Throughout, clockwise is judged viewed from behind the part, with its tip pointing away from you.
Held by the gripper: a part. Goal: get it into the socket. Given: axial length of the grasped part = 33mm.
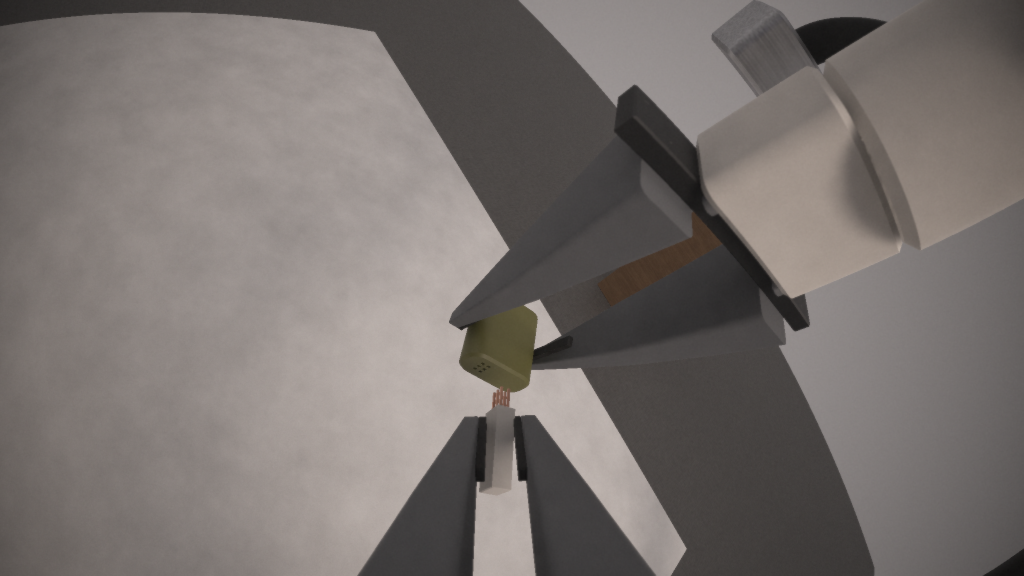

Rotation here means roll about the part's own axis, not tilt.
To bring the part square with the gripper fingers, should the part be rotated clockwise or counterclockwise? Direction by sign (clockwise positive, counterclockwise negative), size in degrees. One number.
-27.6
